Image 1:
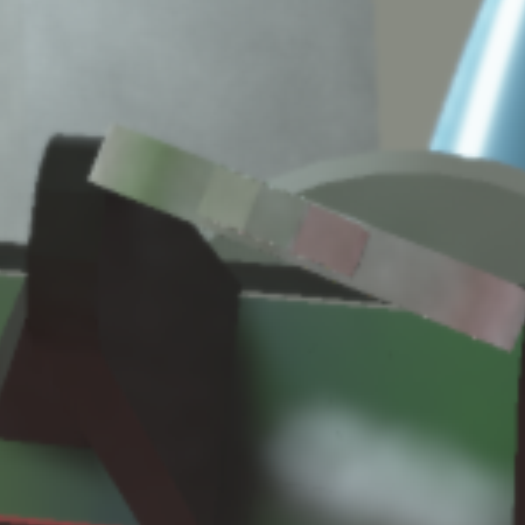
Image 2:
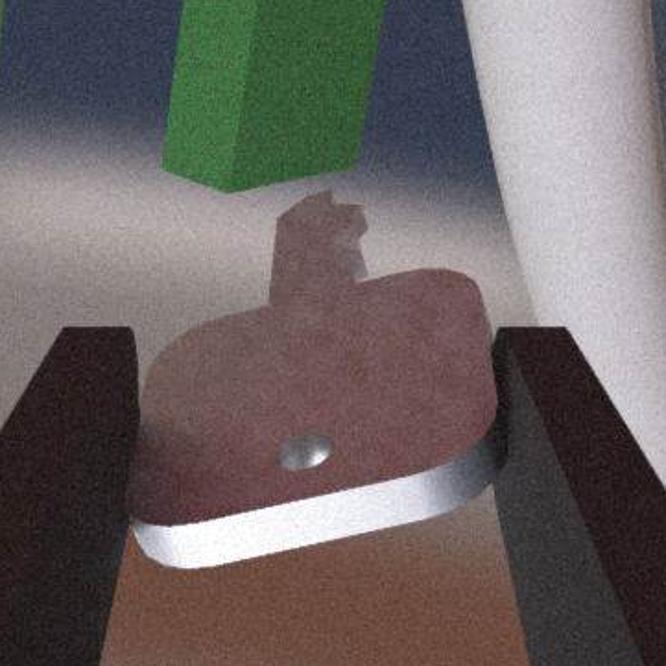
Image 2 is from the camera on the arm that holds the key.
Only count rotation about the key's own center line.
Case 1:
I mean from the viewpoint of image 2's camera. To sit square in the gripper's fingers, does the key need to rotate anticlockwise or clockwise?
clockwise
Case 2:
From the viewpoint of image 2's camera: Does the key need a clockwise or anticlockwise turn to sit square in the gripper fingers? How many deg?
clockwise, 17 deg
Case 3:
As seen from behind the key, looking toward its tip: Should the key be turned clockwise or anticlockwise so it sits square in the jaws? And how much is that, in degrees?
clockwise, 17 deg
